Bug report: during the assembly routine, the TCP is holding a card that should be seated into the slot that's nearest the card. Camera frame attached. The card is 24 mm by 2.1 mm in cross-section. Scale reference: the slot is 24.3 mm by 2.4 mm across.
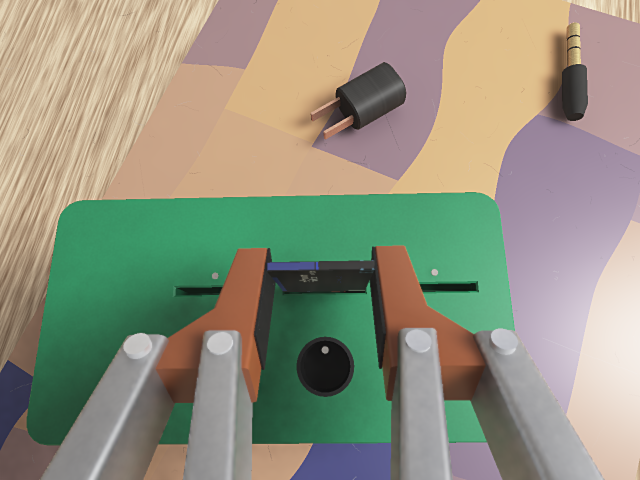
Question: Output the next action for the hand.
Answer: It's lined up and straight, so push it straight in.

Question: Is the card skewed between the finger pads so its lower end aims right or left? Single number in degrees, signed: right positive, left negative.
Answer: 0
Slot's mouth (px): [324, 289]
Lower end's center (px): [324, 288]
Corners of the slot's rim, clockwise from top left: [284, 285], [364, 284], [364, 292], [284, 293]
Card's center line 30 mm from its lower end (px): [320, 267]
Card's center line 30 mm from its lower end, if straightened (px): [320, 267]
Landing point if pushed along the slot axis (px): [324, 289]
